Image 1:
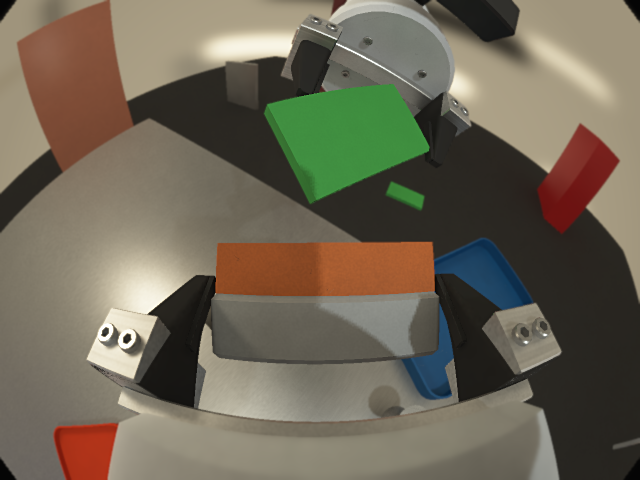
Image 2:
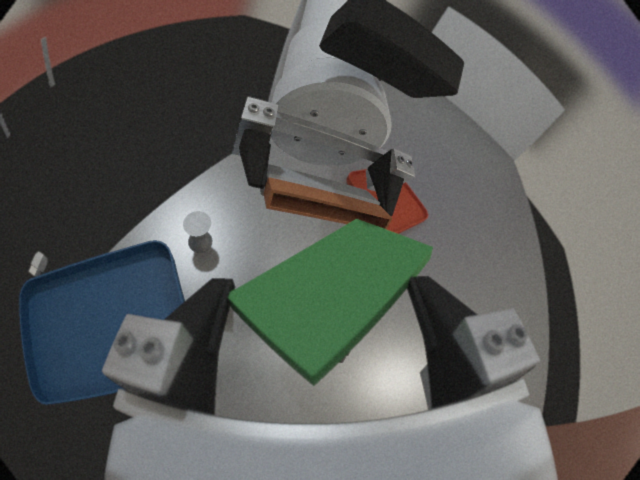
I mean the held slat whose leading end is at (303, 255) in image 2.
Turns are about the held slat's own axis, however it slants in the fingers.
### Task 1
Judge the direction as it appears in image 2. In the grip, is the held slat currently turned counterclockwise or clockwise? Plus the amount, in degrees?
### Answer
Counterclockwise, 4°
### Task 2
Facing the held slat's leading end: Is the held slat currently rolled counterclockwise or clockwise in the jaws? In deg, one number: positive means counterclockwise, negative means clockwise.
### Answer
-4
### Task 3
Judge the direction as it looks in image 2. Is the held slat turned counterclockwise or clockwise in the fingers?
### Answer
Counterclockwise
